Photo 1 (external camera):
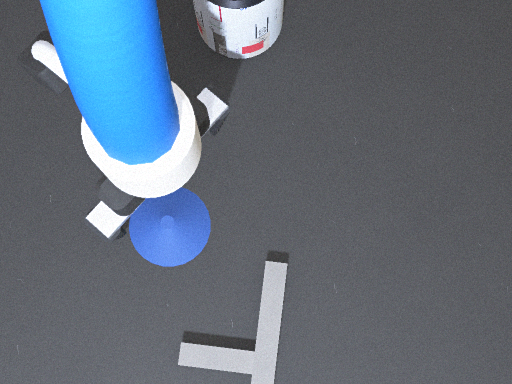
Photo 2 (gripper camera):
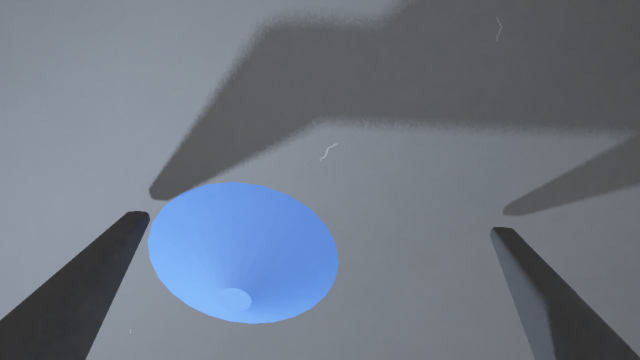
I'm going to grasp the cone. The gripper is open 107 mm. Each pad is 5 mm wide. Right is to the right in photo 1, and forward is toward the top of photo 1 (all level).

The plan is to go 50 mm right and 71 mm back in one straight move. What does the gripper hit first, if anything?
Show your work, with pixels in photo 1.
Path of the gripper's tip: (169, 181) to (228, 267)
Height above the table: 7 mm to 7 mm
Nothing is in the way.
Answer: Nothing
